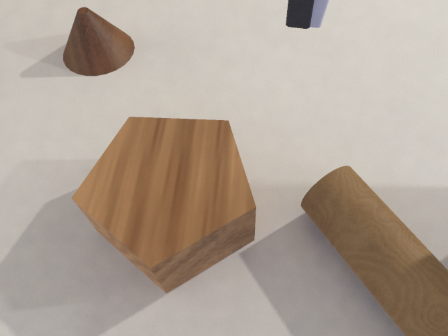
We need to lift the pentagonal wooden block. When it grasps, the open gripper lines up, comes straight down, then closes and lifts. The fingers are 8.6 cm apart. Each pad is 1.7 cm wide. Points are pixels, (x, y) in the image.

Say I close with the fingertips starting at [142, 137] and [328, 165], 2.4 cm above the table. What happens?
A finger hits the pentagonal wooden block on the way in.
